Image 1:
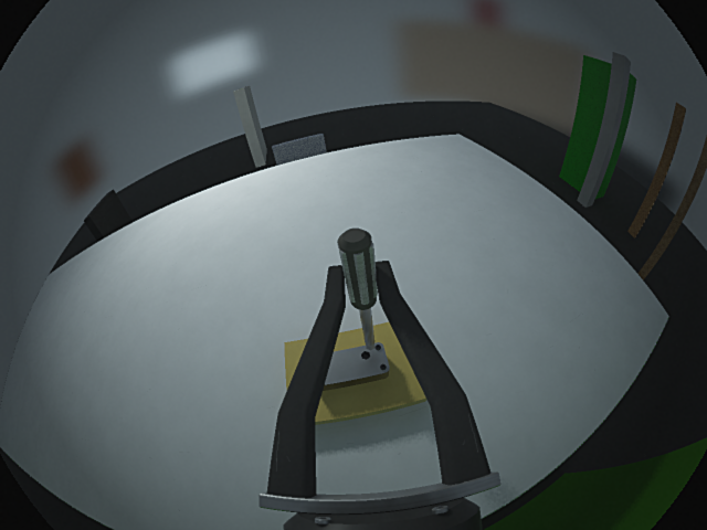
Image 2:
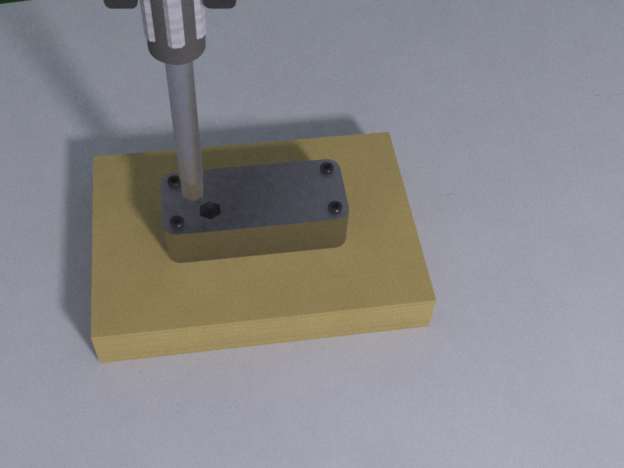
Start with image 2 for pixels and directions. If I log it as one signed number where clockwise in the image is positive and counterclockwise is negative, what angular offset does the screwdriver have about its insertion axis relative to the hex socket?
7°
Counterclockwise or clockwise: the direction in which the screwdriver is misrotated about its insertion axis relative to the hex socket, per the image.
clockwise
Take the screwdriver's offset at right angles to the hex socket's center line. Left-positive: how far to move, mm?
-6 mm
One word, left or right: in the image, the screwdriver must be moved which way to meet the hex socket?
right
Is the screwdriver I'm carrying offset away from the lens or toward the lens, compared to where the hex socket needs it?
It's offset toward the lens.
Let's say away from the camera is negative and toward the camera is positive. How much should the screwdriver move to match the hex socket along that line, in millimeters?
-2 mm
